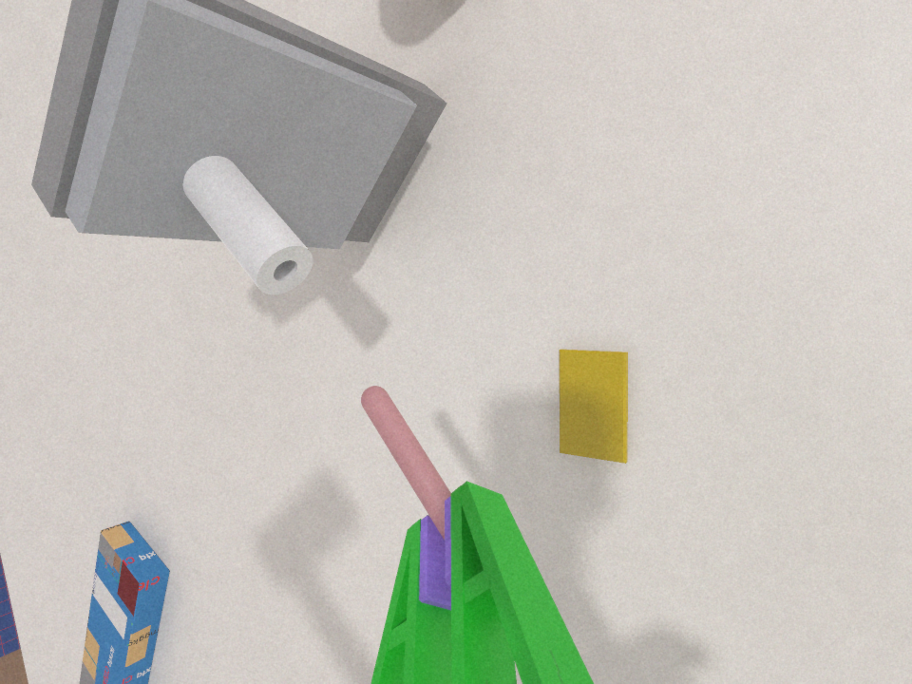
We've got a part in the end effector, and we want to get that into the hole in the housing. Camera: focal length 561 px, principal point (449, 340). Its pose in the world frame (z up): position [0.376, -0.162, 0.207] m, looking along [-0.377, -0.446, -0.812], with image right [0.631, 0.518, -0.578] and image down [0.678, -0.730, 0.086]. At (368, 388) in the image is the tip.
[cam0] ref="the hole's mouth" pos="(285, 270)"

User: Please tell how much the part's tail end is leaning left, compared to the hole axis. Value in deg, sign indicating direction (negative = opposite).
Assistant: 7
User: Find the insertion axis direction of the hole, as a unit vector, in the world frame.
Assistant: [-1.00, 0.00, 0.00]
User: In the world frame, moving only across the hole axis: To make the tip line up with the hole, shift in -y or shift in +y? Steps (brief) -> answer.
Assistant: Move right ≈ 2.2 mm, along [0.00, 0.78, -0.62]
Move away from the camera ≈ 1.2 mm, along [0.00, -0.62, -0.78]
y: 2.2 × 0.78 + 1.2 × -0.62 = 1.0 mm
So: +y
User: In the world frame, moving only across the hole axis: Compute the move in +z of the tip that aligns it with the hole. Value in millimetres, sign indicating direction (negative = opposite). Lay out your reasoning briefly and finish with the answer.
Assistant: Move right ≈ 2.2 mm, along [0.00, 0.78, -0.62]
Move away from the camera ≈ 1.2 mm, along [0.00, -0.62, -0.78]
z: 2.2 × -0.62 + 1.2 × -0.78 = -2.3 mm
So: -2.3
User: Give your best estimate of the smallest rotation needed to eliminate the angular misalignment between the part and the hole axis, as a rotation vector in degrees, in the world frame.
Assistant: [0, 0, 8]
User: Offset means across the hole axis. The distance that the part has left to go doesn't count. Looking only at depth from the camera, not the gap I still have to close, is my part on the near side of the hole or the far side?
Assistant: It's on the near side.
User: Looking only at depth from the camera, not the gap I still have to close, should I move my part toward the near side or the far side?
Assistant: Toward the far side.
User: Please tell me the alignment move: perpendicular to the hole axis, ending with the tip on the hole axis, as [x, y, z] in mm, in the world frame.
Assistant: [0.0, 1.0, -2.3]
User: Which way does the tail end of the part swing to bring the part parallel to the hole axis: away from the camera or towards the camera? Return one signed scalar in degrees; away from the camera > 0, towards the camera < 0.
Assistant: -5
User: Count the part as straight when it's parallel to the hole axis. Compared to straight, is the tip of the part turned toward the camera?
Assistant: Yes
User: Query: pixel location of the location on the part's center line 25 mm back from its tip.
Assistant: (435, 497)
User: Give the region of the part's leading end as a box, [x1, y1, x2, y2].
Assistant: [362, 384, 373, 392]
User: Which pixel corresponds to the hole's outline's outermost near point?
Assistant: (280, 264)
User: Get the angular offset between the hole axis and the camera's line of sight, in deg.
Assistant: 52°
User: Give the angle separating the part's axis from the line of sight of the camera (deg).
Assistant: 72°
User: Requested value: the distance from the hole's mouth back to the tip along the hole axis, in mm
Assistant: 35.9 mm
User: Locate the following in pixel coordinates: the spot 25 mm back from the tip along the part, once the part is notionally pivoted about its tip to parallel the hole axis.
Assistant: (447, 486)
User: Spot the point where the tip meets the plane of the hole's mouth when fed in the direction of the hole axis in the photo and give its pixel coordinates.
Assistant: (275, 274)
